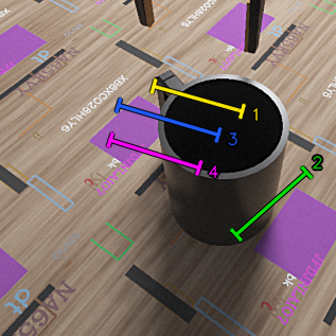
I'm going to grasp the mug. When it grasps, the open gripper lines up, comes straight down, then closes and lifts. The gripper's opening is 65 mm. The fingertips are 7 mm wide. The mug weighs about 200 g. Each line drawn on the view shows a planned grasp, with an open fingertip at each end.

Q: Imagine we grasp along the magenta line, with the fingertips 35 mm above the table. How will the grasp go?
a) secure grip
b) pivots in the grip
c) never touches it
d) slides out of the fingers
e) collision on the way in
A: a
